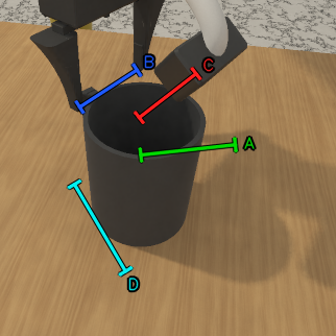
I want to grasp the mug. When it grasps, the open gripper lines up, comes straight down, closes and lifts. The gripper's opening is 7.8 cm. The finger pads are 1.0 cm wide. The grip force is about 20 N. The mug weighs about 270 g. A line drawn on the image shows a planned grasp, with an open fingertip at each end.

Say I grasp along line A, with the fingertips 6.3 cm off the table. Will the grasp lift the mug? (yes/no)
yes
